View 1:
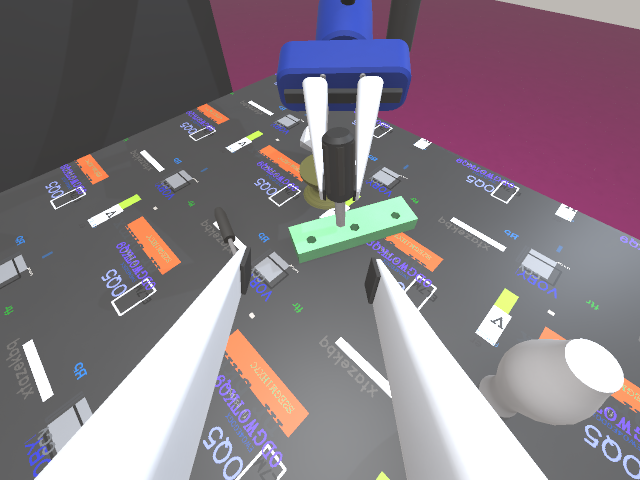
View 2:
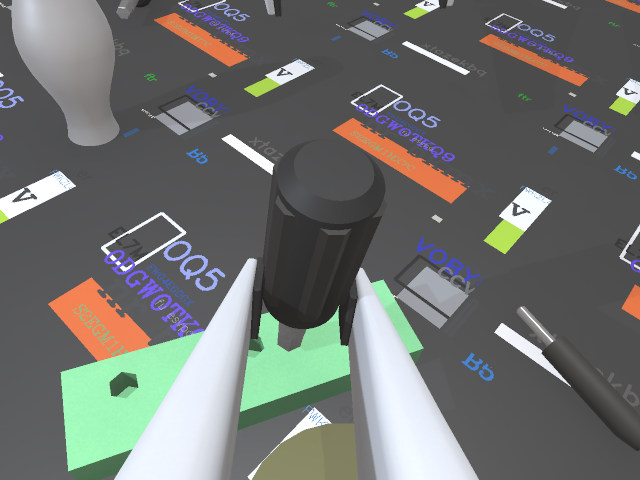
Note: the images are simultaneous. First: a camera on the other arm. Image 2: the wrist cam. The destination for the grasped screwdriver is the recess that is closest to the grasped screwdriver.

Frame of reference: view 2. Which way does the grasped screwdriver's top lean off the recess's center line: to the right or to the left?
Right

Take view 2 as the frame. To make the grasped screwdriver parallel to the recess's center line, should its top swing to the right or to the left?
Left

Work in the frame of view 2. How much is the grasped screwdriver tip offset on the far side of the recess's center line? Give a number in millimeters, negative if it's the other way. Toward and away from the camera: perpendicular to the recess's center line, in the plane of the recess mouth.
0.2

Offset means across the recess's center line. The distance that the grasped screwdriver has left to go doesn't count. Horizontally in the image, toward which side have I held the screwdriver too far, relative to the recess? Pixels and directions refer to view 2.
The right.

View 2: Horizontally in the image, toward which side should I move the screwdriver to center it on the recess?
The left.

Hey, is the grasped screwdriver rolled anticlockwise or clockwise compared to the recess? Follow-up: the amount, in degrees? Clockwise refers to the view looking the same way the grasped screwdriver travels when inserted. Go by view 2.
Clockwise, 23°

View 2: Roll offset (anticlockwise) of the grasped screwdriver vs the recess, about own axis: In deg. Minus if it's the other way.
-23

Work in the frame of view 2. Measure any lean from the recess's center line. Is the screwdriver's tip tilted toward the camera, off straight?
No.

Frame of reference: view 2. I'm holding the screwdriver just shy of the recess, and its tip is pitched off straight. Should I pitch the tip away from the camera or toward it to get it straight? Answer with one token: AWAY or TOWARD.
TOWARD
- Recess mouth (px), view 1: (354, 227)
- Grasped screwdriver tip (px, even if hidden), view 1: (340, 224)
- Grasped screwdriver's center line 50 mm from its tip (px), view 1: (339, 175)
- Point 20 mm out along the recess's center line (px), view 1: (356, 211)
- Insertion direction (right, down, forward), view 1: [0.02, 0.60, 0.80]
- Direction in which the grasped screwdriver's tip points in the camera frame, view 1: [0.07, 0.69, 0.72]
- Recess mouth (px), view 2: (250, 346)
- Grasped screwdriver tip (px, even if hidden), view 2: (289, 339)
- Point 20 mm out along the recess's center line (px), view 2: (249, 313)
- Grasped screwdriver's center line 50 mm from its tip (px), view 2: (310, 260)
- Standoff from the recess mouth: 4.0 mm
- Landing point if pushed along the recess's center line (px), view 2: (288, 345)
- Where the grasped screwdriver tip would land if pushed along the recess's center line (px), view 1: (340, 227)
